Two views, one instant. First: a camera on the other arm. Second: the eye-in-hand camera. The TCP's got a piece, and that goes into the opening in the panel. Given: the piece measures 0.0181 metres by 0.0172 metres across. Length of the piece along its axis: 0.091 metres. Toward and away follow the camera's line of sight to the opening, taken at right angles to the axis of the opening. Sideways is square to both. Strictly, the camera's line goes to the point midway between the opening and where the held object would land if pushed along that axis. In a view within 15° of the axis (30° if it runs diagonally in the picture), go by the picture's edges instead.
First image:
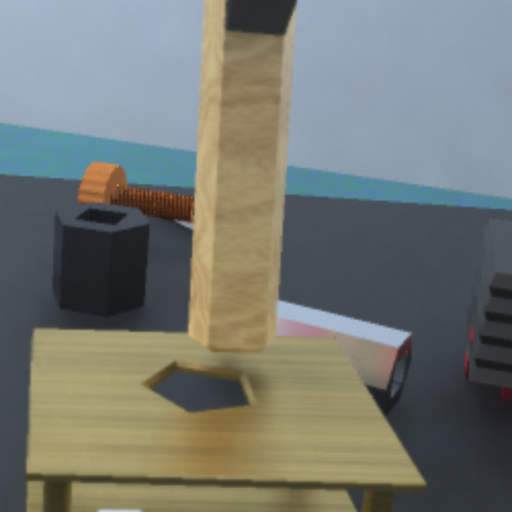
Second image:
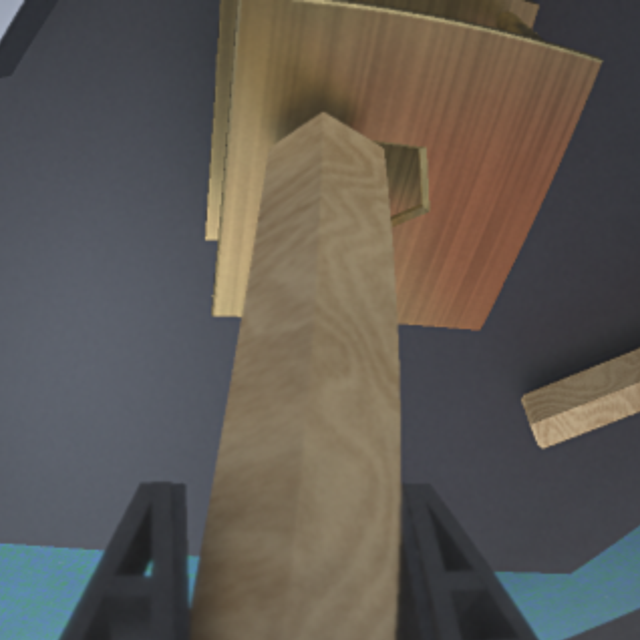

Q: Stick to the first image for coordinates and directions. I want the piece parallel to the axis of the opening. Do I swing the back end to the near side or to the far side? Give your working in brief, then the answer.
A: If it were straight, the piece would be seen about 66° from end-on
It's seen about 77° from end-on
Its back end leans 77 - 66 = 11° to the far side, so its tip points to the near side
Answer: near side
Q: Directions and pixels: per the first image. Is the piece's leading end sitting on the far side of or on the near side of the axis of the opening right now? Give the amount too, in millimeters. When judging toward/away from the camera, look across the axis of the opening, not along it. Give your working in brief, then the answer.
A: The first image: tip at [232, 345], opening at [201, 385]
The second image: tip at [327, 159], opening at [374, 188]
Let g be the gap along the axis, d the offset away from the first image's camera, and s the offset to the right in the first image
s ≈ 5.4 mm
In the first image it looks 9.0 mm out along the axis: 0.9 g + 0.44 d - 0.01 s = 9.0
In the second image it looks -7.1 mm out along the axis: 0.6 g - 0.53 d - 0.59 s = -7.1
Solving: g = 4.2 mm, d = 12.1 mm
Answer: 12.1 mm to the far side
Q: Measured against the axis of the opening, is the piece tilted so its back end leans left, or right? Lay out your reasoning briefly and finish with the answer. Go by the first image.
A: Tip at [232, 345]
50 mm back along its center line: [246, 99]
If it were straight, that would be at [258, 104]
The difference has a component of 12.3 px left
At about 5.26 px/mm, that's 12.3 / 5.26 = 2.3 mm
Its back end leans asin(2.3 / 50) = 3° that way, so its tip points right
Answer: left
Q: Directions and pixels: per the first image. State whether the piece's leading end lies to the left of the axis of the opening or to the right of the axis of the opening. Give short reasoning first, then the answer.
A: Tip at [232, 345], opening at [201, 385]
Gap along the axis ≈ 4.2 mm
Pushed straight in, it lands at [230, 363]
Its miss has a component of 26.9 px right
Scale that way ≈ 4.98 px/mm
Offset = 26.9 / 4.98 = 5.4 mm
Answer: right
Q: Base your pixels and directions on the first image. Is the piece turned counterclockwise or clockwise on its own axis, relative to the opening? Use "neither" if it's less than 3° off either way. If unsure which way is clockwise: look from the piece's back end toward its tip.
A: clockwise
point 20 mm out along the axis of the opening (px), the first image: [210, 292]
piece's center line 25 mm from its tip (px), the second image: [324, 253]
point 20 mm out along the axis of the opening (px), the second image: [403, 261]
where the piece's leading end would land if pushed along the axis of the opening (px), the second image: [322, 146]
